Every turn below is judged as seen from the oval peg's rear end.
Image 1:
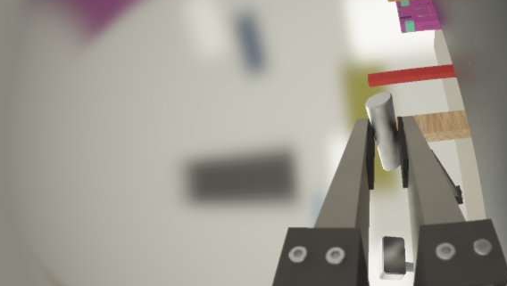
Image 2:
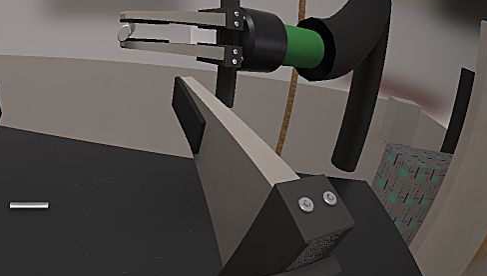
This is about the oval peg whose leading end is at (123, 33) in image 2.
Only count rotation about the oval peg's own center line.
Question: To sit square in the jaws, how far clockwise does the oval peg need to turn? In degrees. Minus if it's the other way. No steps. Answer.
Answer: 26
